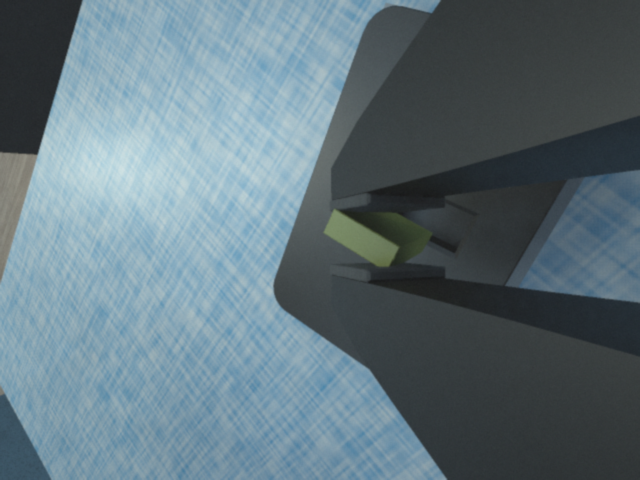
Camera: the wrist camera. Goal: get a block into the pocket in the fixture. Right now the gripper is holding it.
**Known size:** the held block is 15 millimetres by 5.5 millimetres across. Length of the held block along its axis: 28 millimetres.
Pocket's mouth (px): (429, 219)
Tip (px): (401, 227)
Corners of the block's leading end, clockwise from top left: (381, 204), (433, 232), (422, 252), (371, 223)
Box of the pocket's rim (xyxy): [389, 185, 473, 254]
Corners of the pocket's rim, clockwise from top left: (405, 185), (473, 216), (453, 254), (389, 221)
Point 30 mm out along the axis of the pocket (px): (396, 228)
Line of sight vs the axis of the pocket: 14.8°
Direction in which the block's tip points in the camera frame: [0.47, -0.11, 0.87]
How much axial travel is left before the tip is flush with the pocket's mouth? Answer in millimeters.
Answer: Hard to tell when looking along the axis: about 16 to 29 mm. A side view would settle it.
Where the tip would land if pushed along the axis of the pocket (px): (423, 221)
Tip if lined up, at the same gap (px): (407, 225)
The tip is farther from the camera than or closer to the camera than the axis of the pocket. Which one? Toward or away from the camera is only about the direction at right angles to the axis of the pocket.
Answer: Farther
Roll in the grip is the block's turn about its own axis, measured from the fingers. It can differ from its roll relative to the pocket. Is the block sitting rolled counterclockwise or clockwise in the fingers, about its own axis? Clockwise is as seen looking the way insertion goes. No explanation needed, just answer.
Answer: Clockwise
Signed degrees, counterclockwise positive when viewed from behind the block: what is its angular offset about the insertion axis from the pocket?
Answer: -2.9
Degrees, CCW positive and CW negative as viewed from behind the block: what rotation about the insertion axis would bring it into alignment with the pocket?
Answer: 2.9°
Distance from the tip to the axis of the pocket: 1.8 mm
